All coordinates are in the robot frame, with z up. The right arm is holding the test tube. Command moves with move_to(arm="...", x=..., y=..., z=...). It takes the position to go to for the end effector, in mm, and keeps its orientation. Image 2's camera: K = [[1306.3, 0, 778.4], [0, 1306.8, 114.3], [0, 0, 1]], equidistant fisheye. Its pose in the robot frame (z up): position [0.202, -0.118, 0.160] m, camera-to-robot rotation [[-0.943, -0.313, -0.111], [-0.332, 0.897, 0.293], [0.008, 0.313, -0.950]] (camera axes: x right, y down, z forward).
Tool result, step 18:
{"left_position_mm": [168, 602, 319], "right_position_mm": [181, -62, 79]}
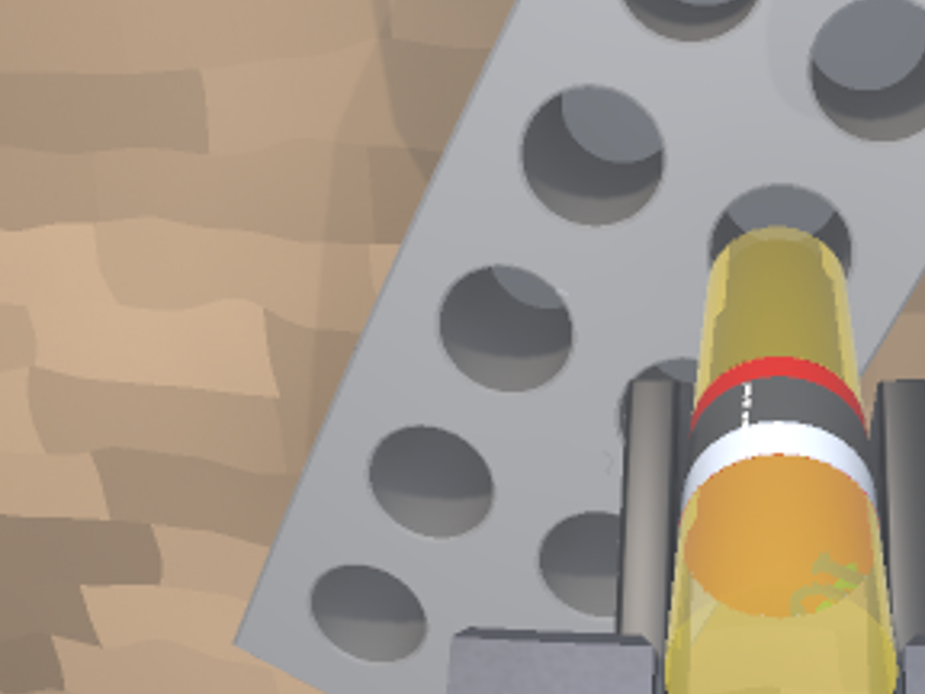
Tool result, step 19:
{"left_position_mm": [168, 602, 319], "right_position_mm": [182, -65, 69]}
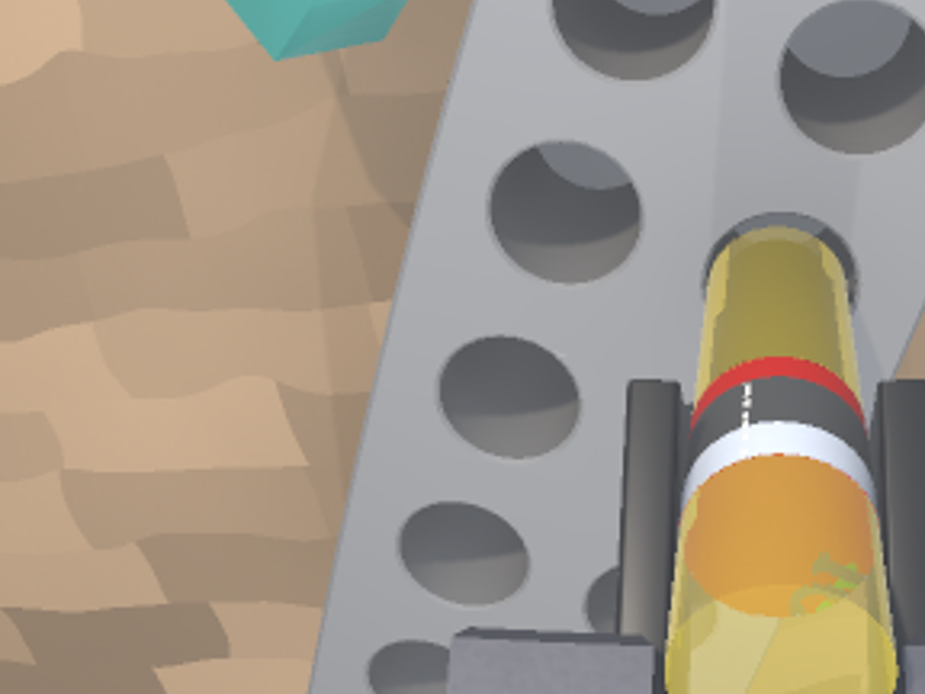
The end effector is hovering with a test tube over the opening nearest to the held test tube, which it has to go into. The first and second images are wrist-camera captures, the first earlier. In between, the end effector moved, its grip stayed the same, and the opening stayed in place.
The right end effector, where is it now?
[182, -65, 69]
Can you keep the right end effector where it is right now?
move_to(arm="right", x=182, y=-65, z=69)
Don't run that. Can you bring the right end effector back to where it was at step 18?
move_to(arm="right", x=181, y=-62, z=79)
